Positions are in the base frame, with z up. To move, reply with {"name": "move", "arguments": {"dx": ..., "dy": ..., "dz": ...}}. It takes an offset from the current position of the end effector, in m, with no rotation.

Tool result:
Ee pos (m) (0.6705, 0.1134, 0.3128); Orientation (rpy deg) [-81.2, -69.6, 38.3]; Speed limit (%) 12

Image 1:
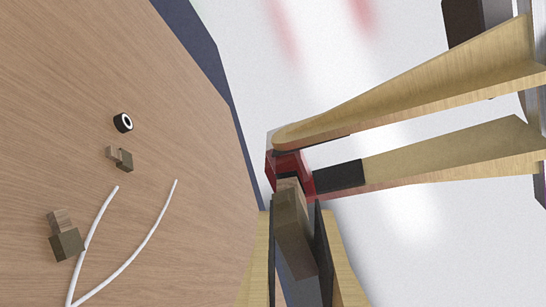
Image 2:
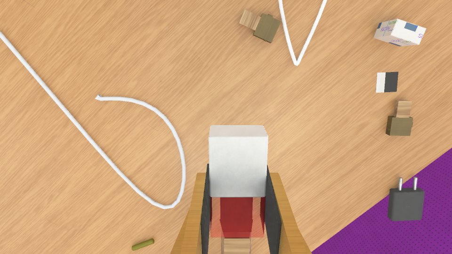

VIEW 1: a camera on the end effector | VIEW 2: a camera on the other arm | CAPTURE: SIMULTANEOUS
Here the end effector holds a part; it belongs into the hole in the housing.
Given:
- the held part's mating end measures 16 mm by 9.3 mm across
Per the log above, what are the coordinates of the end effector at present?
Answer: (0.6705, 0.1134, 0.3128)
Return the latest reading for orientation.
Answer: [-81.2, -69.6, 38.3]
